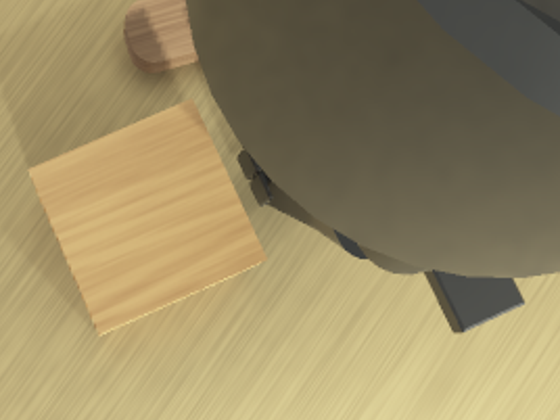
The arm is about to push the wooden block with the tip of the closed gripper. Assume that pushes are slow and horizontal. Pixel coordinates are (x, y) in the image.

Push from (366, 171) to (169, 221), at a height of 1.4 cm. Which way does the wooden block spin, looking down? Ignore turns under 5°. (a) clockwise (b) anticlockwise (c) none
c
